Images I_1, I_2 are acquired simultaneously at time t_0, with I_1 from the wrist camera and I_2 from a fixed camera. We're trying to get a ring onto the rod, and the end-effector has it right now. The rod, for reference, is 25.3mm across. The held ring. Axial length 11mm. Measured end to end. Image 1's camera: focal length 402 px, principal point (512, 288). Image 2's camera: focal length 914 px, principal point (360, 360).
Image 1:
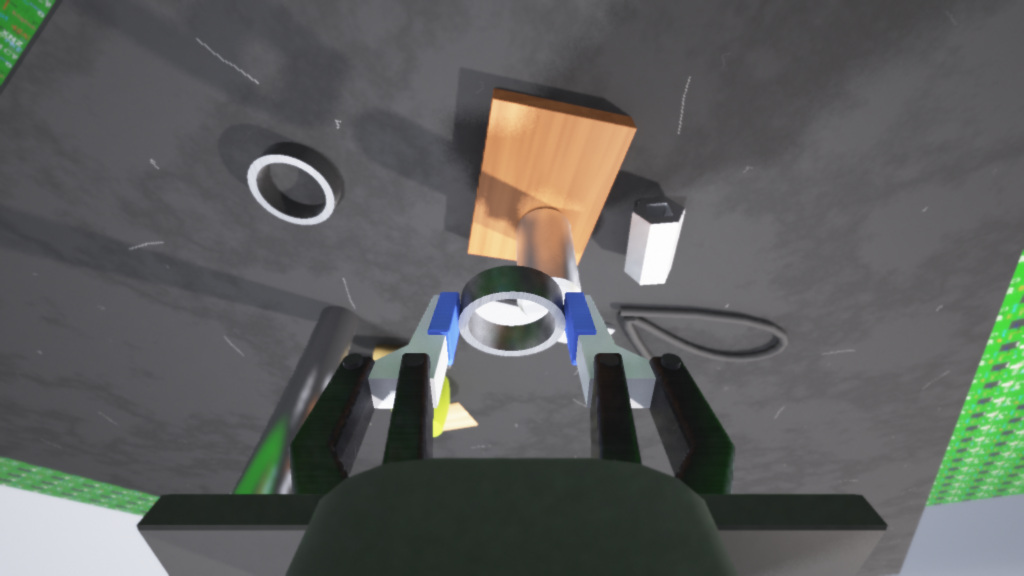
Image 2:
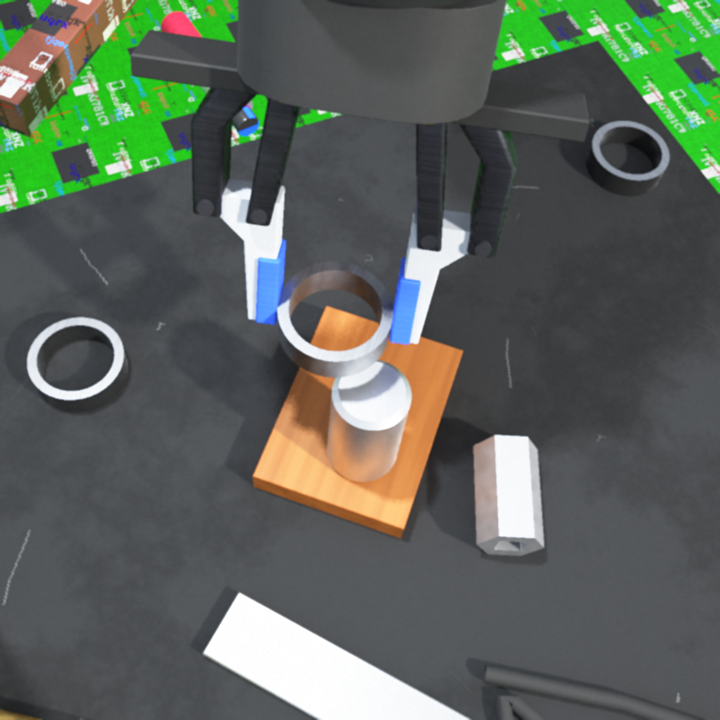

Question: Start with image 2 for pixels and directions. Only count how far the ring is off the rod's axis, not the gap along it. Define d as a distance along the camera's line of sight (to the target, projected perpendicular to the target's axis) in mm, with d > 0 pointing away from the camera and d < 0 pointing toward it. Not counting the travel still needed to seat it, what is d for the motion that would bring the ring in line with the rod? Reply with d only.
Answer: -15
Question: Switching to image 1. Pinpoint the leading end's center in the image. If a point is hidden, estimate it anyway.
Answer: (511, 300)
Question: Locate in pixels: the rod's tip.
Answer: (549, 304)
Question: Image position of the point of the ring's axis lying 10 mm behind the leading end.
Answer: (512, 323)
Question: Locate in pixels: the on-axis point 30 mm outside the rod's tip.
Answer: (555, 370)
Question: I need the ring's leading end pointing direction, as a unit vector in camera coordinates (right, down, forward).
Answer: [0.00, -0.74, 0.67]
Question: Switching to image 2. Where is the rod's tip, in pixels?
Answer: (372, 390)
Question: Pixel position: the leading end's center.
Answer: (334, 328)
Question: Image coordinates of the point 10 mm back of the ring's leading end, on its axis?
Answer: (335, 312)
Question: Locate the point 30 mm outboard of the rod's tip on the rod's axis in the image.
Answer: (380, 343)
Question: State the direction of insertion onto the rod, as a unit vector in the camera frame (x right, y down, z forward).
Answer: [-0.07, 0.49, 0.87]
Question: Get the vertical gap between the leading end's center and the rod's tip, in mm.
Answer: 11
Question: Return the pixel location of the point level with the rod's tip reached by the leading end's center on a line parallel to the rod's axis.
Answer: (332, 345)
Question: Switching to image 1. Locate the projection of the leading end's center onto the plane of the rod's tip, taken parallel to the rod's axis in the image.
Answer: (511, 278)
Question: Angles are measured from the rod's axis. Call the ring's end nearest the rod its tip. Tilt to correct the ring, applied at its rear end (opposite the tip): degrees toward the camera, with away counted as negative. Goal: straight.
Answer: 1.9°
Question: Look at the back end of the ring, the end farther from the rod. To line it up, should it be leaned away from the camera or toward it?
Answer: Toward it
